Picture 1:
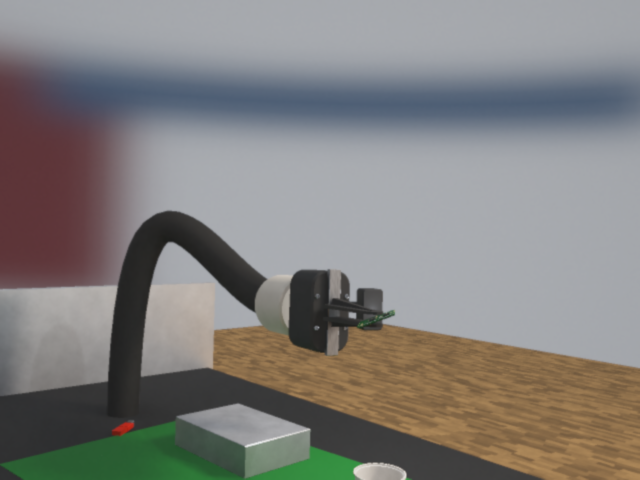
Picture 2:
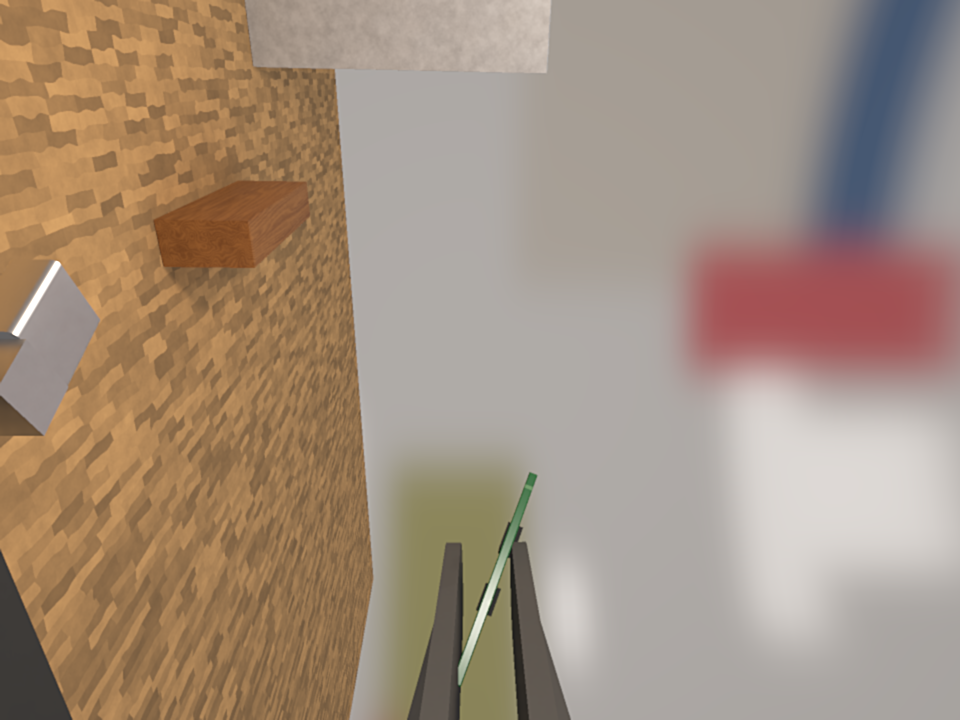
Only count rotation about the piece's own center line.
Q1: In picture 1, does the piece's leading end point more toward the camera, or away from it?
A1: toward
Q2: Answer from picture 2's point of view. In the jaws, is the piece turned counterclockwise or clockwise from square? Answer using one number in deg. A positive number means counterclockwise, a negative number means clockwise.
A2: -22
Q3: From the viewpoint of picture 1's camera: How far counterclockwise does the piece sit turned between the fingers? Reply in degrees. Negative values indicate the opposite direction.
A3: 22
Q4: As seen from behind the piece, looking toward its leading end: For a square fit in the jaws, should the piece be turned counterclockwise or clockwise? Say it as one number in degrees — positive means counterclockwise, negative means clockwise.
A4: 22
